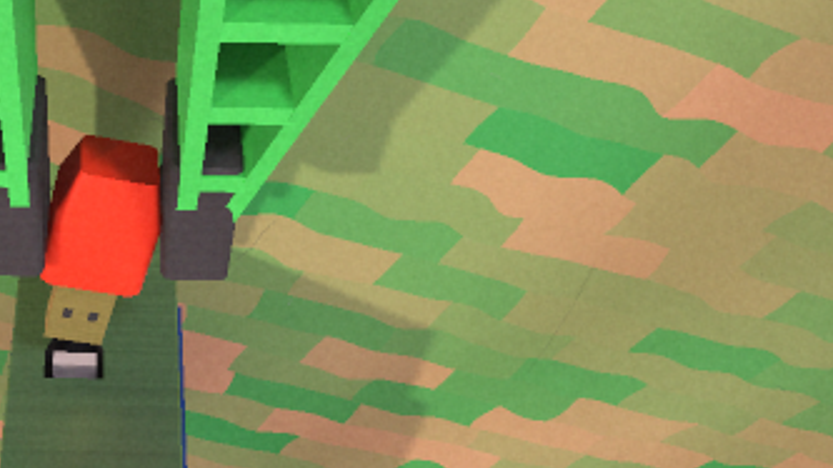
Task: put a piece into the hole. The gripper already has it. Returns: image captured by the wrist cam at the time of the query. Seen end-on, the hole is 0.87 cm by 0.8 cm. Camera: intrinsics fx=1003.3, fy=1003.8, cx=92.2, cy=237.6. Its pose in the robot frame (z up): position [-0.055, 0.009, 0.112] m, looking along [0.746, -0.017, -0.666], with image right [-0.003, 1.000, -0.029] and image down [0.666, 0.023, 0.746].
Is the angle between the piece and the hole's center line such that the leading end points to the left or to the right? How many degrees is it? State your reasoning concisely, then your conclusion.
Leading end at (73, 322)
30 mm back along its center line: (120, 160)
If it were straight, that would be at (70, 170)
The difference has a component of 50.5 px to the right
At about 8.33 px/mm, that's 50.5 / 8.33 = 6.1 mm
Its back end leans asin(6.1 / 30) = 12° that way, so its leading end points to the left
Answer: 12° left
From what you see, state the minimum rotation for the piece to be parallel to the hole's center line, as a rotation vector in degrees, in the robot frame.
[0, 5, 11]
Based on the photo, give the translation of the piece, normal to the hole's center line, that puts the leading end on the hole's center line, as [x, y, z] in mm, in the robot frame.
[0.0, 0.1, 0.1]
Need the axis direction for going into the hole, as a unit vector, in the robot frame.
[1.00, 0.00, 0.00]
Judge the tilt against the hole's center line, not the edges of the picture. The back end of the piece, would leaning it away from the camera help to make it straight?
No
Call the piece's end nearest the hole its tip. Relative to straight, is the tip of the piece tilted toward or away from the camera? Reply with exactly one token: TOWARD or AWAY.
TOWARD
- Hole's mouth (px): (74, 355)
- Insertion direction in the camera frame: [0.00, 0.67, 0.75]
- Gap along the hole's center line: 7.9 mm
